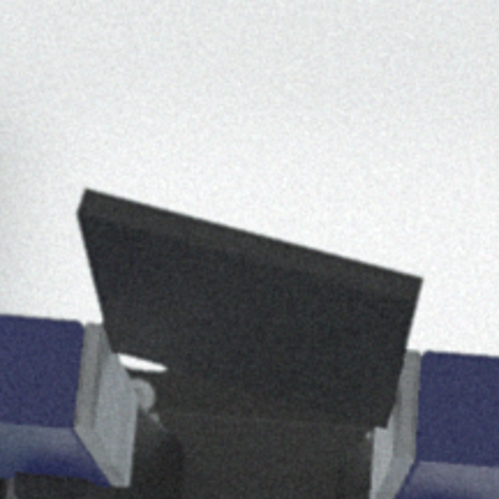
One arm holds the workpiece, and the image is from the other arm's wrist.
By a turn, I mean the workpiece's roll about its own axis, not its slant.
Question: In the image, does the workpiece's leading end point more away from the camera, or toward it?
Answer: toward

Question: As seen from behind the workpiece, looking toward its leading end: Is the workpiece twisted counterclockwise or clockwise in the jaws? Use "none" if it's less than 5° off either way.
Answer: counterclockwise
